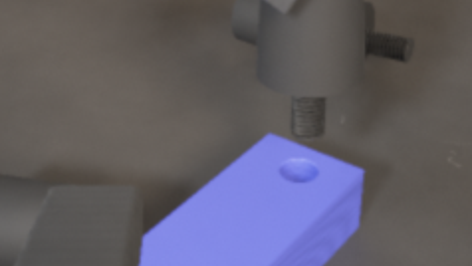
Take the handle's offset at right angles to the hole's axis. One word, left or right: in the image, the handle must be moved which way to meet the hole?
left

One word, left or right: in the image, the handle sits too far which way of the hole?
right

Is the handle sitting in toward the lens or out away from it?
out
